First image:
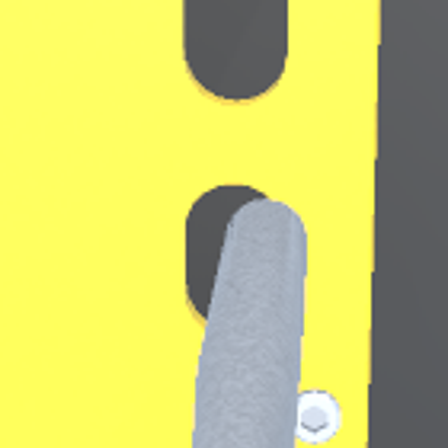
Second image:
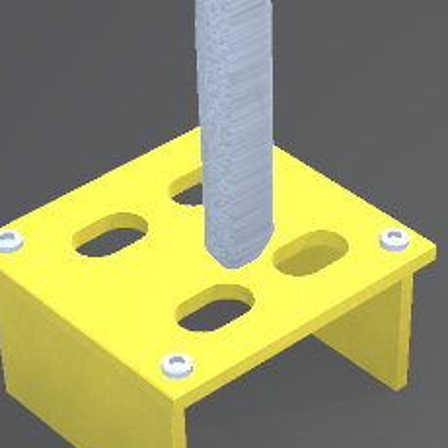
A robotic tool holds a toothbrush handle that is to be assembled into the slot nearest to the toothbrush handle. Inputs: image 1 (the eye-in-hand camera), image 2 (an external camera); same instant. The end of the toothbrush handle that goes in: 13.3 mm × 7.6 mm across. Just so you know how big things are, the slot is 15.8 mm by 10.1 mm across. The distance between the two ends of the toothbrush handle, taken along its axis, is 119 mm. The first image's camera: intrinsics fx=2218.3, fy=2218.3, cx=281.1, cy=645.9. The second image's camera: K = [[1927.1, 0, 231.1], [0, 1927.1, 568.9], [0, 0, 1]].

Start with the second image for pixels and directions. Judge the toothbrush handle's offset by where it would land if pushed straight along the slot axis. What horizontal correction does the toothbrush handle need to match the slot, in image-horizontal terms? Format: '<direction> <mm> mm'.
left 4.8 mm
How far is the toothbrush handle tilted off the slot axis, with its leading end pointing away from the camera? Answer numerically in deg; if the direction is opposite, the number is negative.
0
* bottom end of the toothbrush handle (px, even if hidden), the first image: (267, 259)
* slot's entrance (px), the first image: (234, 262)
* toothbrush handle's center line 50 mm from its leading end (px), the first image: (243, 426)
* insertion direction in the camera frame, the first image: [0.02, -0.41, 0.91]
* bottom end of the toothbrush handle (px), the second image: (240, 257)
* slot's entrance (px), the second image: (214, 307)
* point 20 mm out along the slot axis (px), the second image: (211, 214)
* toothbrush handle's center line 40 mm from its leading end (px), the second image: (234, 52)
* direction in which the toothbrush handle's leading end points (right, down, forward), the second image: [0.03, 0.70, 0.72]
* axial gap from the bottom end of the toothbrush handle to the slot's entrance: 11.2 mm
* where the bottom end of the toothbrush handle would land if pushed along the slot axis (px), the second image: (241, 308)
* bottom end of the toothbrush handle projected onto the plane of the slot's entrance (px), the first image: (270, 231)
